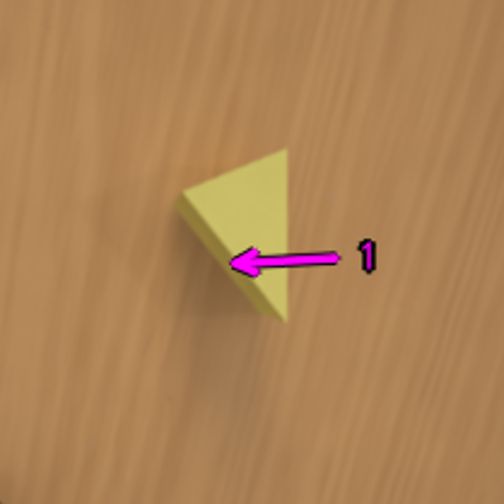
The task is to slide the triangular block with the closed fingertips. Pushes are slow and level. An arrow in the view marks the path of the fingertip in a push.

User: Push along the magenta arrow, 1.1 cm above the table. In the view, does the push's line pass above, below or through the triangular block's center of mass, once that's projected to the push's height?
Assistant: Below it

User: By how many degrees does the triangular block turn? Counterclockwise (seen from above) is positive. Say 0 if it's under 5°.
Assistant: -29
